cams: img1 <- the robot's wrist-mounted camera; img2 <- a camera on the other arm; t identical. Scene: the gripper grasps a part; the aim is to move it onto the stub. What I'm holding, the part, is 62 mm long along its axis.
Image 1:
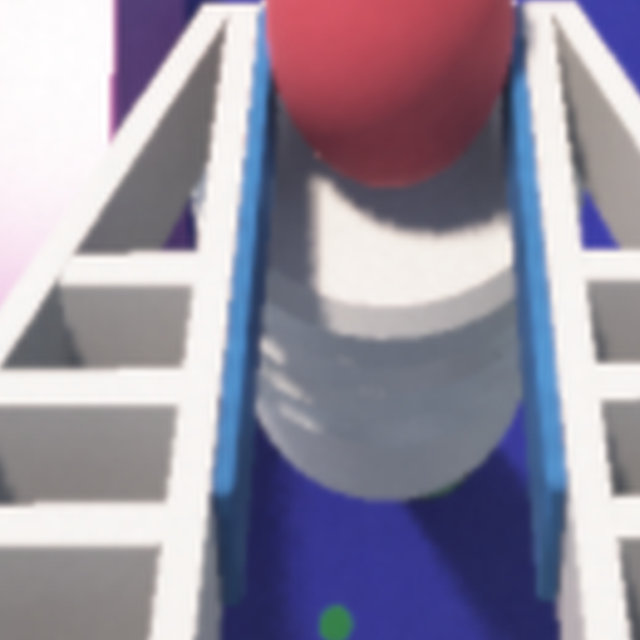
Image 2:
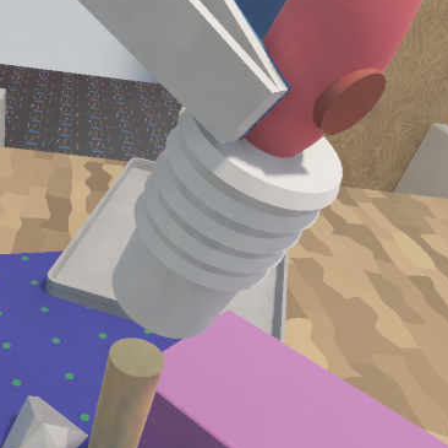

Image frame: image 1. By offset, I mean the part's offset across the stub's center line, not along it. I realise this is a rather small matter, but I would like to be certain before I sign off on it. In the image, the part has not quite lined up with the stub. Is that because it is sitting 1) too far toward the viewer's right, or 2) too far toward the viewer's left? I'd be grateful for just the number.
2
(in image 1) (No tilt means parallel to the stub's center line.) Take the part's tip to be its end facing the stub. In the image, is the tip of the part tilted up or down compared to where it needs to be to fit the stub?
down
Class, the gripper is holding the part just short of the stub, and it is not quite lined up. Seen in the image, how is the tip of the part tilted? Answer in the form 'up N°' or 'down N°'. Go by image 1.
down 15.9°
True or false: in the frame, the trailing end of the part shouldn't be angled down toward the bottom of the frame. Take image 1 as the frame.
False
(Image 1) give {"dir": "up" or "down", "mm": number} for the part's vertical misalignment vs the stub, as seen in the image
{"dir": "down", "mm": 2.3}
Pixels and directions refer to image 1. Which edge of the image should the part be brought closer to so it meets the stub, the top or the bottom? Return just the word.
top
